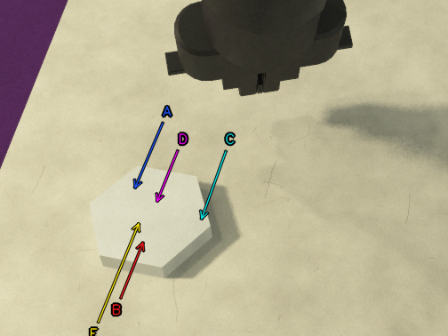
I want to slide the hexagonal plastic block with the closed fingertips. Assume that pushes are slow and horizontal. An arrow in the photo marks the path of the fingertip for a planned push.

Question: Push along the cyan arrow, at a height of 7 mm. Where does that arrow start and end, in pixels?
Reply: From (225, 151) to (201, 218)

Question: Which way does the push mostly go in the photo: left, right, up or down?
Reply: down

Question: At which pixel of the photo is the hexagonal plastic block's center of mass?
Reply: (150, 220)

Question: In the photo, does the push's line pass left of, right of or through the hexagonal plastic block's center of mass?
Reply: Right of it

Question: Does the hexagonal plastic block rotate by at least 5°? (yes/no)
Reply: yes
